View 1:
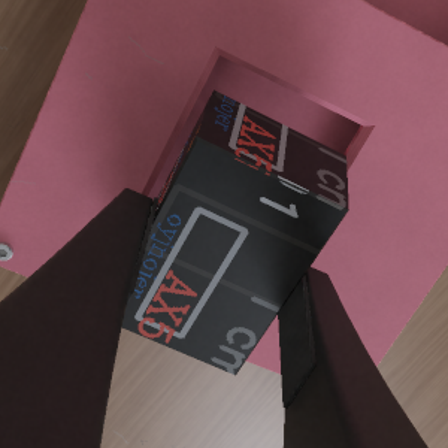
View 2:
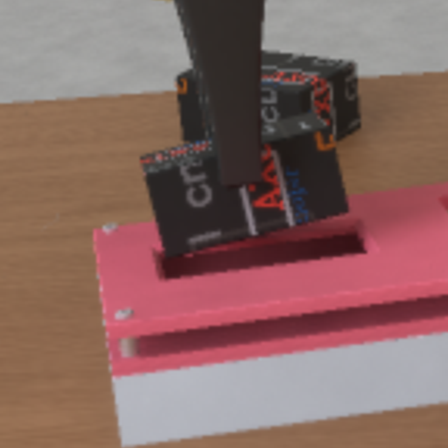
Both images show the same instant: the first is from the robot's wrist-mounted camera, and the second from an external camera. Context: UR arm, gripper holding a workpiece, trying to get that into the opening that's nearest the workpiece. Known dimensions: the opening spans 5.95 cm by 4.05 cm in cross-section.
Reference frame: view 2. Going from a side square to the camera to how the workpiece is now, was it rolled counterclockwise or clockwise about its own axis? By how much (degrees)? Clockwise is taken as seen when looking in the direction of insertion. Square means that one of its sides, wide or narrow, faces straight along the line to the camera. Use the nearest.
2 deg counterclockwise
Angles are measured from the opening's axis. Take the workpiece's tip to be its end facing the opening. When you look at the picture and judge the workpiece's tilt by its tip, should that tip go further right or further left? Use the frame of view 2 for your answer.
The tip should go further left.
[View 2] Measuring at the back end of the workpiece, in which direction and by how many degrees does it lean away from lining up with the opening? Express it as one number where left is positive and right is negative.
+7°
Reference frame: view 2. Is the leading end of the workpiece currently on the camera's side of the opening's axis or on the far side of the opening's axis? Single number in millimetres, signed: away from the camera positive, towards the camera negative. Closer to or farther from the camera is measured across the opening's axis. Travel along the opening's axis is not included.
1.0
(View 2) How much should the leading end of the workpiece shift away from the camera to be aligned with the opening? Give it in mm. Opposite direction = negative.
-1.0
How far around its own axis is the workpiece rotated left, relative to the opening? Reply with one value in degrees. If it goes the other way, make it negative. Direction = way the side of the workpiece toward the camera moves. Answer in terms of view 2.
0
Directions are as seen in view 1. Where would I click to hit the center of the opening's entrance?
(239, 191)
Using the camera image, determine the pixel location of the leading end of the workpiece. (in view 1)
(231, 207)
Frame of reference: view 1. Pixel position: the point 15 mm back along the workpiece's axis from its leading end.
(223, 242)
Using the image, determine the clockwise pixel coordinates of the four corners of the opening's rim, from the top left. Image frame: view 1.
(219, 57), (364, 128), (257, 306), (120, 251)
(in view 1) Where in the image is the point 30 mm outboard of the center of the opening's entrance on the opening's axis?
(237, 252)
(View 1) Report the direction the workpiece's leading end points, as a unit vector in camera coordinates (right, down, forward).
[0.04, -0.45, 0.89]
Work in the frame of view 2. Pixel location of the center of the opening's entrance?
(262, 247)
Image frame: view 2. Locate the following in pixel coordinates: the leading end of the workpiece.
(252, 225)
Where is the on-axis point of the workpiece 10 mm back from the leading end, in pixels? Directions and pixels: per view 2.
(244, 192)
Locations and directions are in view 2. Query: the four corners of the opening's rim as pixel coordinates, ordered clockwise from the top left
(157, 245), (353, 219), (372, 250), (165, 278)
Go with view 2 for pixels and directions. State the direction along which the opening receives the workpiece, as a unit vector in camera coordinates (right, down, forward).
[0.11, 0.93, 0.36]
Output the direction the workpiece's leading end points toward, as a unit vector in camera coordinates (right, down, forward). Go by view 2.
[0.23, 0.92, 0.32]
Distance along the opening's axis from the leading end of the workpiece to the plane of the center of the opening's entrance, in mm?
6.6 mm
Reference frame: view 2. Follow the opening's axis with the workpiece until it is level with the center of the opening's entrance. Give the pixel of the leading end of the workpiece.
(255, 247)
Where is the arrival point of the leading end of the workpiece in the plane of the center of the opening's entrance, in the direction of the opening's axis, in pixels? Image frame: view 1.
(232, 195)
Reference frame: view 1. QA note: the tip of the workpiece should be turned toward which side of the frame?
Left
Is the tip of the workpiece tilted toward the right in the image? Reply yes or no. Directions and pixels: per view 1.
yes
